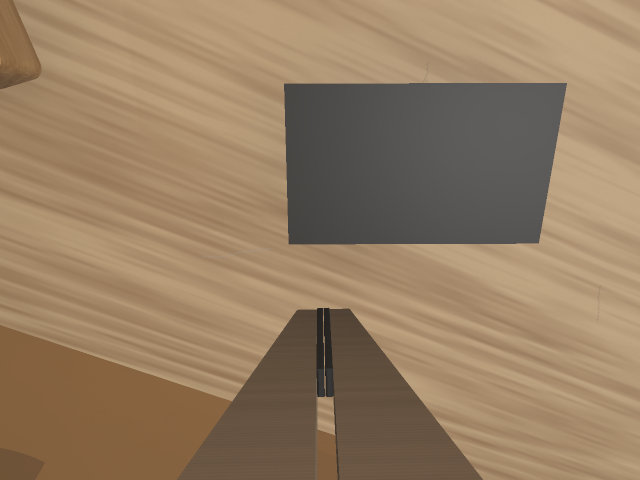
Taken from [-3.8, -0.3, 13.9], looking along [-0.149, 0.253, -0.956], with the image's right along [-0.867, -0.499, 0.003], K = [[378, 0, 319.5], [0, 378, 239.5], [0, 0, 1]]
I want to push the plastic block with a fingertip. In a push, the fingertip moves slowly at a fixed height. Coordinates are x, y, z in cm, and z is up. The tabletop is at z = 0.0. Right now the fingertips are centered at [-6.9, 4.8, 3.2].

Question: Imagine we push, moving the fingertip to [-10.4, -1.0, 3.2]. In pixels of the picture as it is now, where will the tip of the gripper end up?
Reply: [525, 219]

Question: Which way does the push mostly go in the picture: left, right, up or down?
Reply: right

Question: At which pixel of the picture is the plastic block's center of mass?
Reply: [403, 161]

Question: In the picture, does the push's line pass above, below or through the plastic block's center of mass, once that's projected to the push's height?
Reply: Below it

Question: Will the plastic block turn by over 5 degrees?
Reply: Yes

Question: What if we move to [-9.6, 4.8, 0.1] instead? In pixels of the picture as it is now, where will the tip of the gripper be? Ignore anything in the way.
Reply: [380, 310]

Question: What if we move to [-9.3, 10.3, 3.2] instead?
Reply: [305, 465]

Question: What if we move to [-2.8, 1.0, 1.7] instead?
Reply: [269, 143]

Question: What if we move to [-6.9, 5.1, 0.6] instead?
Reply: [318, 292]

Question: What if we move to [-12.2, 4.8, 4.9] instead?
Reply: [480, 427]

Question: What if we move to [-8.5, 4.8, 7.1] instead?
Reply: [388, 435]
